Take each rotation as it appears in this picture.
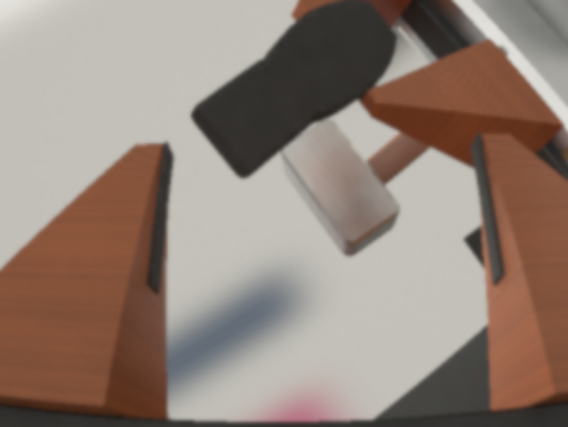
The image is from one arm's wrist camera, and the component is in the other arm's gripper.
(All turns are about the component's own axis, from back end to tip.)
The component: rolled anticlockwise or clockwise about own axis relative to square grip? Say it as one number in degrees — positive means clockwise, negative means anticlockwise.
19
